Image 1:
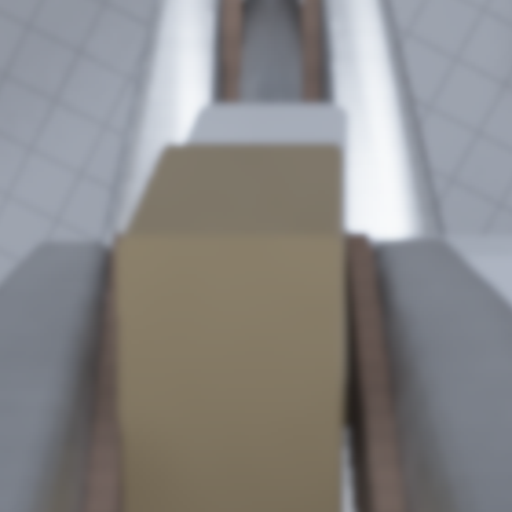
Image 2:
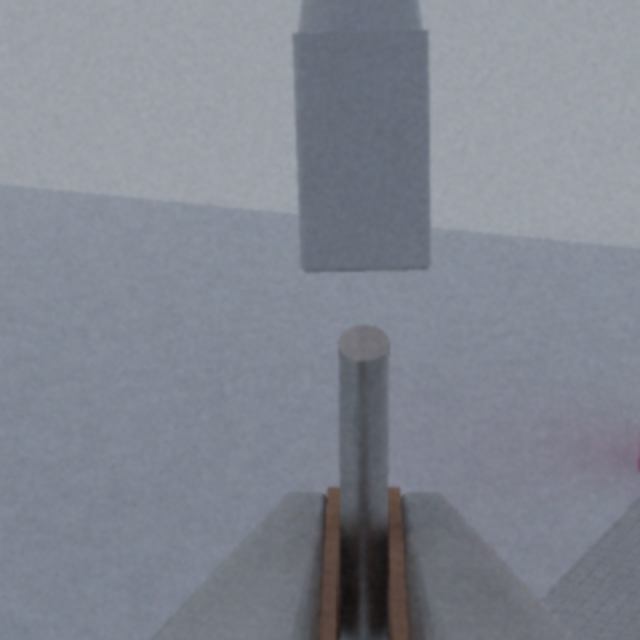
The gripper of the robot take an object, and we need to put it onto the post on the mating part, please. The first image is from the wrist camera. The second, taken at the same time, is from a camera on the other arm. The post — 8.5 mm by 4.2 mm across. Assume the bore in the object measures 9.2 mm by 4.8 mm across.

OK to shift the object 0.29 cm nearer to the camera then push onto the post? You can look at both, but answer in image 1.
No. Tilt the object's tail end 10° further from the camera, pivoting on its leading end. Then make that move, and guide it straight on.
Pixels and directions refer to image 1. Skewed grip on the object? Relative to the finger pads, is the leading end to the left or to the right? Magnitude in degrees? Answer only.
right, 2°
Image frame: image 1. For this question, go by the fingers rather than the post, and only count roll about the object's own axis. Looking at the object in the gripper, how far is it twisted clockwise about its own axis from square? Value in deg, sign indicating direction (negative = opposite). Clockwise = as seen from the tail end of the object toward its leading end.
0
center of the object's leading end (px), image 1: [272, 215]
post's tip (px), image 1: [270, 131]
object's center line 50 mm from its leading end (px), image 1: [238, 412]
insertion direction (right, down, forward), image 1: [0.00, -0.42, 0.91]
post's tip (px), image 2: [364, 342]
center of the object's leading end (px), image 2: [365, 260]
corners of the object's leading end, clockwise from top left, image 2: [307, 252], [424, 249], [431, 270], [300, 273]
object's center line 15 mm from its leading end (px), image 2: [361, 54]
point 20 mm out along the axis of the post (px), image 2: [364, 87]
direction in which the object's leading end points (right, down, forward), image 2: [0.02, 0.95, 0.31]
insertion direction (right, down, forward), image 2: [0.00, 0.88, 0.48]
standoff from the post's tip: 0.76 cm
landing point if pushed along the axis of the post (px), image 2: [365, 354]
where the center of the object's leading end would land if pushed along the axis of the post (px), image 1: [272, 174]
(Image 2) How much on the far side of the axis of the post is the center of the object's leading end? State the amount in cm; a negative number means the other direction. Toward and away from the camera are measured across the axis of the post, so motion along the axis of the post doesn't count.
-0.29
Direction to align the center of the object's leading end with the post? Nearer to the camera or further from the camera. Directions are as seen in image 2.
further
